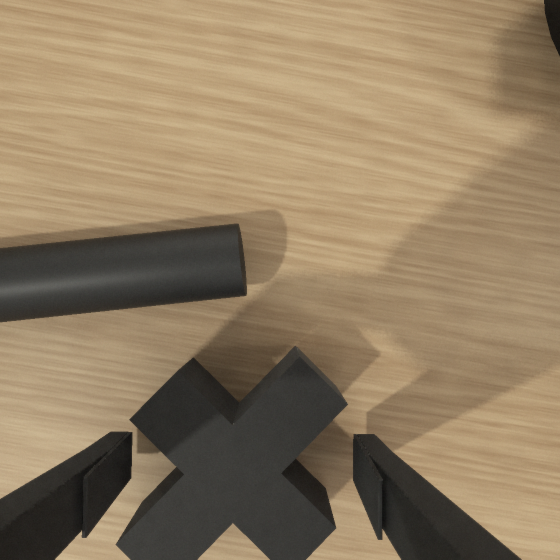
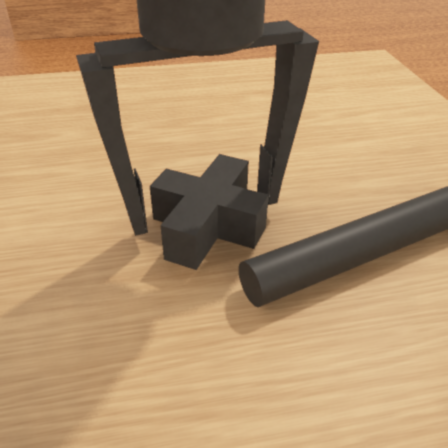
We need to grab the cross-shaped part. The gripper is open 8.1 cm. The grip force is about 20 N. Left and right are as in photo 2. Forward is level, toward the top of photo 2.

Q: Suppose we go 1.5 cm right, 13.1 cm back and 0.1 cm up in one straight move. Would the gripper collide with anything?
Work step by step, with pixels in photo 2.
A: Path of the gripper's tip: (205, 211) to (230, 392)
Height above the table: 1.1 cm to 1.2 cm
After 1.8 cm, a finger hits the cross-shaped part at (268, 194).
Answer: Yes
